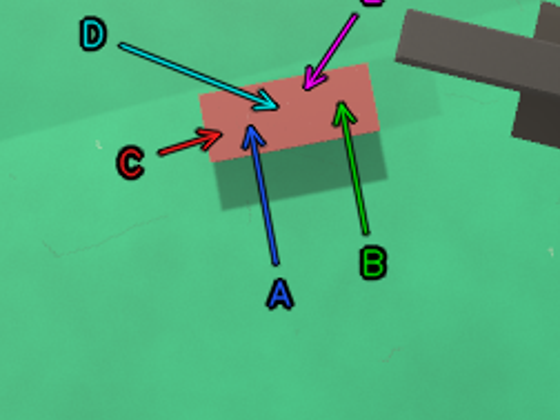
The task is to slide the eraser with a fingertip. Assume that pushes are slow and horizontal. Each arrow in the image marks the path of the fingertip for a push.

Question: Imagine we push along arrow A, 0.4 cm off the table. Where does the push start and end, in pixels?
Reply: From (275, 263) to (250, 128)

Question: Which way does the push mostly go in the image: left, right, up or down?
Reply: up

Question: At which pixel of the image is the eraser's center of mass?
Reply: (289, 113)

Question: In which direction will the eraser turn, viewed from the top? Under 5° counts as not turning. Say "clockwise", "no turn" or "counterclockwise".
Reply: clockwise
